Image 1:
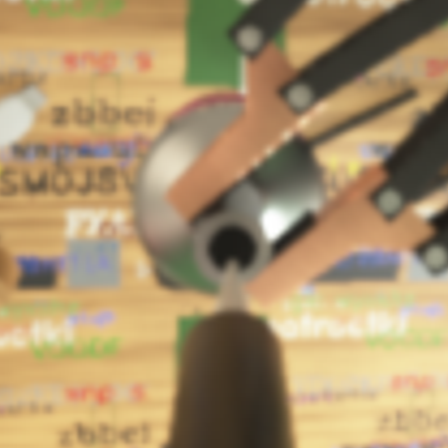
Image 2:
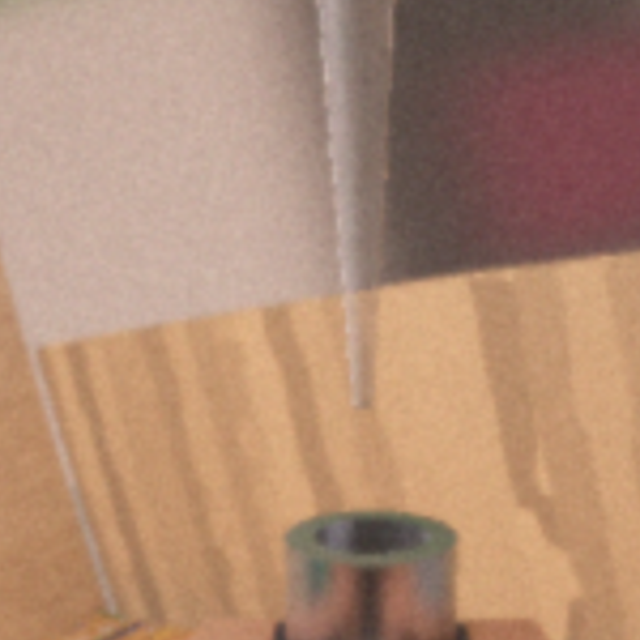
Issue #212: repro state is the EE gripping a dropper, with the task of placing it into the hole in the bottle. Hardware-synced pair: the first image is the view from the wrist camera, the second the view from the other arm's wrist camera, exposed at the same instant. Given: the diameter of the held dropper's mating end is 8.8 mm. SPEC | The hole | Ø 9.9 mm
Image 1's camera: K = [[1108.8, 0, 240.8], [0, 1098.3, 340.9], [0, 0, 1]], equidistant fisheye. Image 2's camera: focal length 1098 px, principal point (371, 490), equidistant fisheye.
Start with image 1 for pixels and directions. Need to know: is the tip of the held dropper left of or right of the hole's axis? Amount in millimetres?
0.1 mm left
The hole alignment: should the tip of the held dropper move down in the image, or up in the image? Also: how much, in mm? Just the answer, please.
0.9 mm up
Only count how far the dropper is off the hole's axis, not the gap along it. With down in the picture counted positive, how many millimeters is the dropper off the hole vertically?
0.9 mm
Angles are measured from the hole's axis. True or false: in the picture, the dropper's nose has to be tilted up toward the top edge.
False
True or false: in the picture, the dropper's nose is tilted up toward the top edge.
True
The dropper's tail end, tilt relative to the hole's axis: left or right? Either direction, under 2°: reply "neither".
neither
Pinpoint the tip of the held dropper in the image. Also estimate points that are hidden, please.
(232, 265)
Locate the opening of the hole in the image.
(232, 249)
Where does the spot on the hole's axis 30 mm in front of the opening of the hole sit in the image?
(234, 281)
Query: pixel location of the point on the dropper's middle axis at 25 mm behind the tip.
(232, 300)
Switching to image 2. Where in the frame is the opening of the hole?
(371, 535)
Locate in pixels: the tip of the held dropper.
(363, 405)
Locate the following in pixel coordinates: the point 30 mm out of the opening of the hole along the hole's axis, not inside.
(371, 183)
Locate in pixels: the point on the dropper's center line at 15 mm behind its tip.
(360, 227)
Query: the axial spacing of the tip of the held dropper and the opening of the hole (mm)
11.3
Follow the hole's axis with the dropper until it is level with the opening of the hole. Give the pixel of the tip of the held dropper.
(363, 533)
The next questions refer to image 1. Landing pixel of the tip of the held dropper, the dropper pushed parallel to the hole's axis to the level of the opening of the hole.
(231, 254)
